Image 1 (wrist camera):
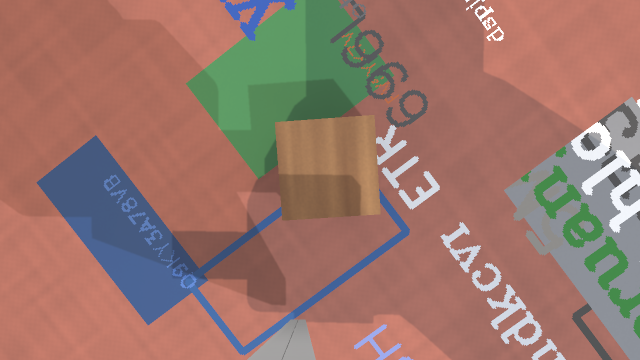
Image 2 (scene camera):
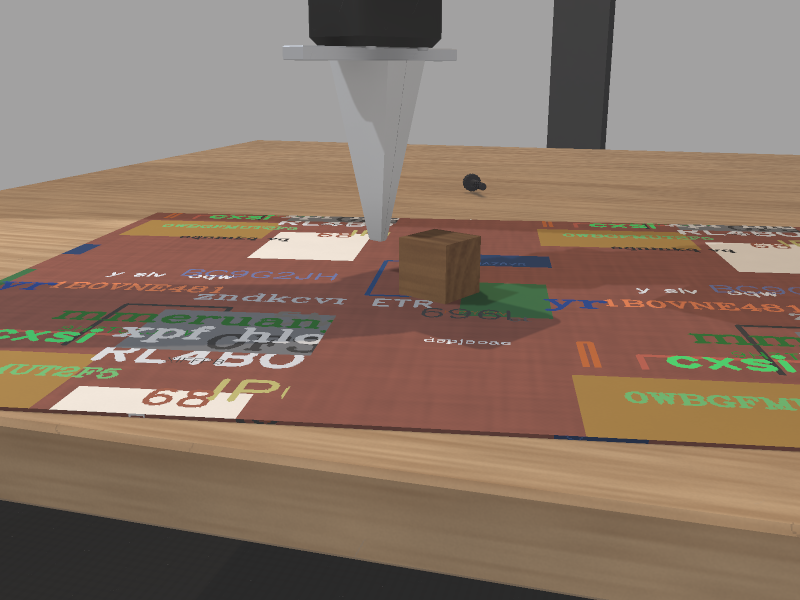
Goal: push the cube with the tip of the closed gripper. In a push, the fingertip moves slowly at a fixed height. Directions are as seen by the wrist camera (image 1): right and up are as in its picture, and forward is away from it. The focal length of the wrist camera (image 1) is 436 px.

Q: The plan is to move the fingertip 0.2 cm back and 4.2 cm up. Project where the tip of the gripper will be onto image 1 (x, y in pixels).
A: (298, 191)

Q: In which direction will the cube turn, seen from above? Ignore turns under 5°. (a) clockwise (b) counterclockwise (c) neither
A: a
